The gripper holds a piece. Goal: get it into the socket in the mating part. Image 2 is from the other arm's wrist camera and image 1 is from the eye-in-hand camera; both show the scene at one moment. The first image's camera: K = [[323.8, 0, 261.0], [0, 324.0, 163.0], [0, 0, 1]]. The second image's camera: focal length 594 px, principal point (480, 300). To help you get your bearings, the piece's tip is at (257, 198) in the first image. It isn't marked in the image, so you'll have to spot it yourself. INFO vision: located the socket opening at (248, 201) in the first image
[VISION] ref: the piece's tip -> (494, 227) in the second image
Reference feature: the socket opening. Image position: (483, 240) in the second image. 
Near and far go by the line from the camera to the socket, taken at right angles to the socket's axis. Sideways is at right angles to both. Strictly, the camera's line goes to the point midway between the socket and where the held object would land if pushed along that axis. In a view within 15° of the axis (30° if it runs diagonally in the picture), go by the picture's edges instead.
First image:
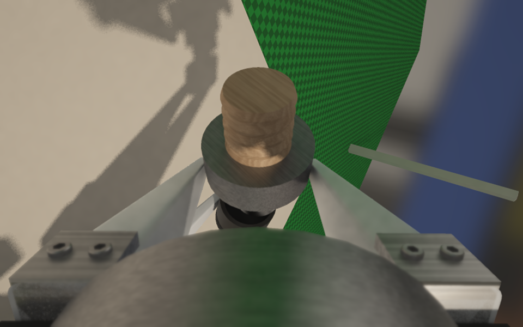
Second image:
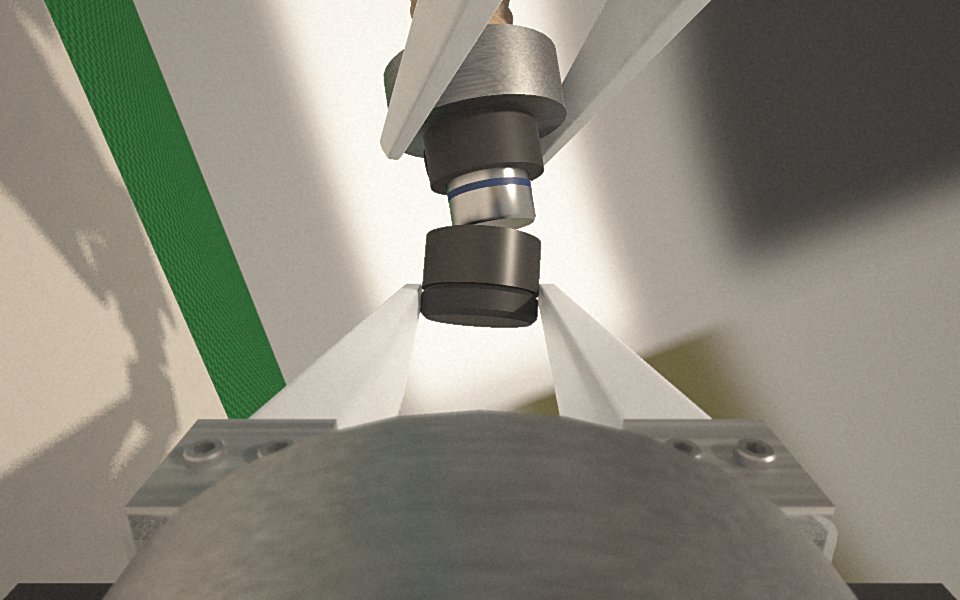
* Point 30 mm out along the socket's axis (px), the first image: (260, 175)
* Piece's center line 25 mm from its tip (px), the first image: (257, 172)
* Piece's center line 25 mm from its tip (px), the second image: (482, 146)
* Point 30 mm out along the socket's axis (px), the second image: (490, 143)
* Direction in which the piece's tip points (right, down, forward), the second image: [0.15, 0.99, -0.05]
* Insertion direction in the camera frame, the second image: [-0.07, 0.99, -0.14]
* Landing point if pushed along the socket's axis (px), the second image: (493, 243)
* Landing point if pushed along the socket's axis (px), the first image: (255, 202)
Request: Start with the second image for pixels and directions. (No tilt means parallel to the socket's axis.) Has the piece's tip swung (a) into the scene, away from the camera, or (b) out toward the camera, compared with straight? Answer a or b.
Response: a
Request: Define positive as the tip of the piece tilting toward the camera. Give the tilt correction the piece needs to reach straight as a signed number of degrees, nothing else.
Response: 5
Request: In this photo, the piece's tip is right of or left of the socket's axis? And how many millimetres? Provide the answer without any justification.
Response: 3 mm right
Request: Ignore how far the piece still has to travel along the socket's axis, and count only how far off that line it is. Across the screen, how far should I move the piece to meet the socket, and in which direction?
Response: 3 mm to the left
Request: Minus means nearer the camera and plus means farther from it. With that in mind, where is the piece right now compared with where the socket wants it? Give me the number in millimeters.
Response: +3 mm
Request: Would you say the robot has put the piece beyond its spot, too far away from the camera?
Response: Yes
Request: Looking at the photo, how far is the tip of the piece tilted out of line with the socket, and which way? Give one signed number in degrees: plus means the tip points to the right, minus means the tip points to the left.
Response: 13°
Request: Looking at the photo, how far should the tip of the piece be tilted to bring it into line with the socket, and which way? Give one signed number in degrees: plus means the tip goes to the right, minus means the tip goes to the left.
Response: -13°
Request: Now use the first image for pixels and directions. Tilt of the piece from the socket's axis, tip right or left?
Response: Right
